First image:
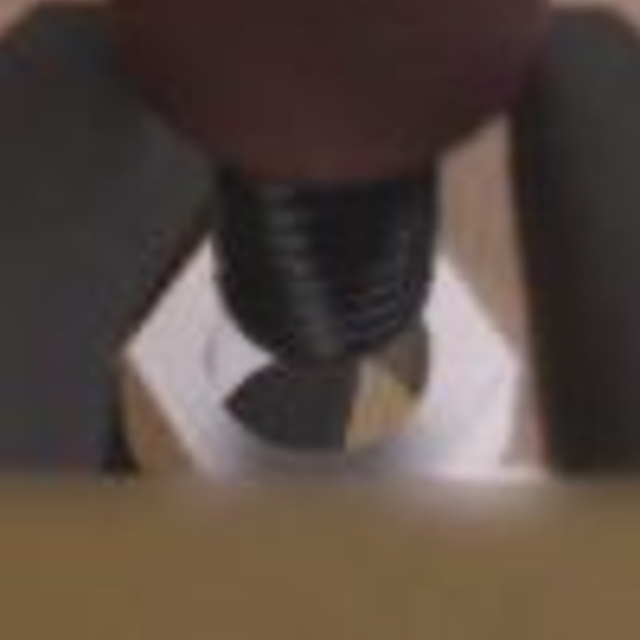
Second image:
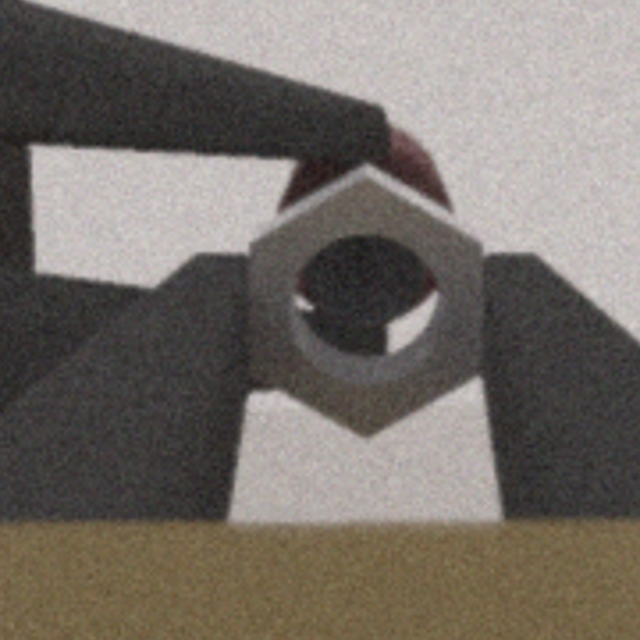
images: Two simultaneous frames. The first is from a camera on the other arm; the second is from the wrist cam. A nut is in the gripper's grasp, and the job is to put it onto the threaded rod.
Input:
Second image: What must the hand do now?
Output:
It's lined up and straight, so slide it straight on.
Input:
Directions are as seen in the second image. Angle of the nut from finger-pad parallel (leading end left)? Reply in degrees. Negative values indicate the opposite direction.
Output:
0
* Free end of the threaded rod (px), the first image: (325, 278)
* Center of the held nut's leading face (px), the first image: (319, 352)
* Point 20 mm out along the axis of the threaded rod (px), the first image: (321, 544)
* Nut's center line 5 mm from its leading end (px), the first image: (318, 420)
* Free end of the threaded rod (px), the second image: (365, 270)
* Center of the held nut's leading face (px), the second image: (366, 287)
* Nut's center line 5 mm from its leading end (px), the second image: (366, 303)
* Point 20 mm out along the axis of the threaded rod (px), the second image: (365, 339)
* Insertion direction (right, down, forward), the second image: [-0.04, -0.16, 0.99]
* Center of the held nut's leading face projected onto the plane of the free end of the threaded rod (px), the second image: (366, 272)
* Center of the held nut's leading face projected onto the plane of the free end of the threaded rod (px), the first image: (320, 276)
